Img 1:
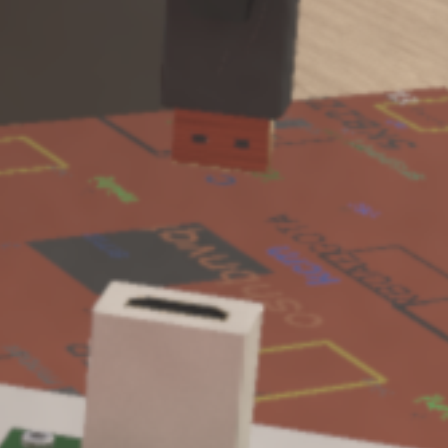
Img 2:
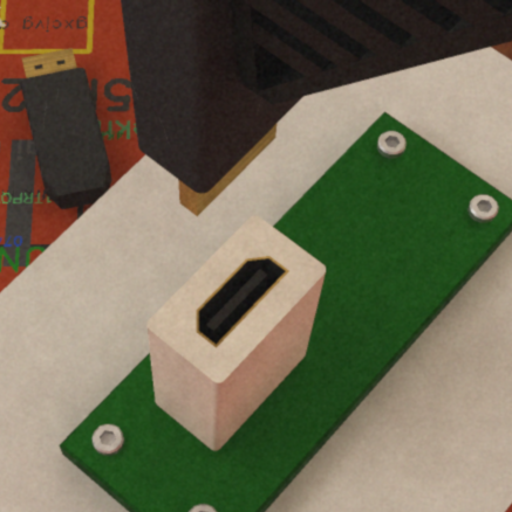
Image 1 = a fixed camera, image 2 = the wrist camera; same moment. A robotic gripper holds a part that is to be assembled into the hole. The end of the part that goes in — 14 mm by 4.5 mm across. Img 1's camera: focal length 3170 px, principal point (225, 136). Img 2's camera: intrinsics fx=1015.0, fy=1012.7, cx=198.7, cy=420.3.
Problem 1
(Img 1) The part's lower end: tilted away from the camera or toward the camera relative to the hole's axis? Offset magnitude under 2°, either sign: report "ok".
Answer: ok

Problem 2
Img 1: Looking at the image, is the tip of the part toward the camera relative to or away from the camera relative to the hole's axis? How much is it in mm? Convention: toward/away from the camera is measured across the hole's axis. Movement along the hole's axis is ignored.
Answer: Away, 5 mm

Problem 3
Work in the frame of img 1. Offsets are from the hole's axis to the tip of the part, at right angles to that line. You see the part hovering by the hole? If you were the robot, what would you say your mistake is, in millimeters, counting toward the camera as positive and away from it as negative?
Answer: -5 mm
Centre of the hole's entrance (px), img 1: (178, 307)
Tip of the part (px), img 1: (221, 165)
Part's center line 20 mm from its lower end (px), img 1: (231, 31)
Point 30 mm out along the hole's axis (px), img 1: (196, 109)
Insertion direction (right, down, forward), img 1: [-0.09, 0.95, 0.30]
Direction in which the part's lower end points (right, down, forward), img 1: [-0.07, 0.95, 0.30]
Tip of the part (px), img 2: (222, 167)
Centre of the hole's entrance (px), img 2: (237, 296)
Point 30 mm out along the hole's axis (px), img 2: (247, 166)
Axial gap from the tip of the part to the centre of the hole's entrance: 20 mm
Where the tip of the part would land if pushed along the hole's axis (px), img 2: (219, 253)
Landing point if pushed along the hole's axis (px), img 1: (209, 297)
